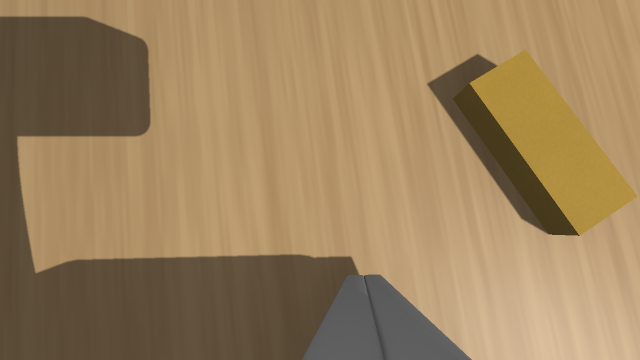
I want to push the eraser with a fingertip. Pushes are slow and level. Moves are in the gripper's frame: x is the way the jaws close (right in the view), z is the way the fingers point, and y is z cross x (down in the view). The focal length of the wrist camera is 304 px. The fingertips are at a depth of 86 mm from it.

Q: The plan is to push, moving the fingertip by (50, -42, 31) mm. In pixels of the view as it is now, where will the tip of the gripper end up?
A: (516, 109)

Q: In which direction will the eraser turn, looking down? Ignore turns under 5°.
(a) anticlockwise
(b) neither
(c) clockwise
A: c

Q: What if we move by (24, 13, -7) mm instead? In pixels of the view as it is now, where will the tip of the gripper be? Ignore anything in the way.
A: (446, 336)
